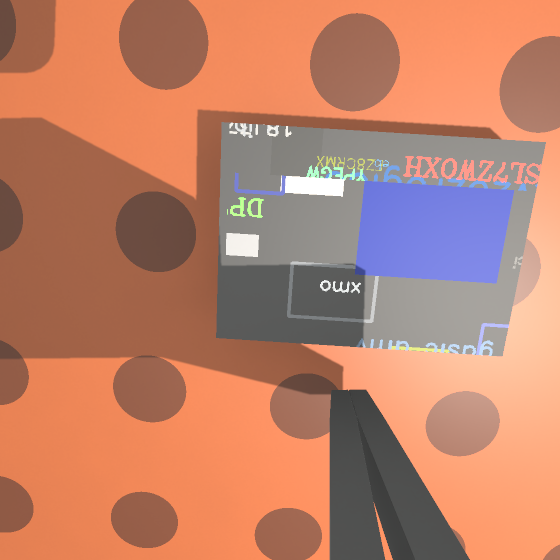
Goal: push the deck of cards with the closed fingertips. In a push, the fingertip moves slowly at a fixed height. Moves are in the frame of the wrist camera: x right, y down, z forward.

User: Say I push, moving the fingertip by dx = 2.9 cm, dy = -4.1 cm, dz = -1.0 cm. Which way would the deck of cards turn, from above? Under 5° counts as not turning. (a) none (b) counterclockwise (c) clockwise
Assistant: b
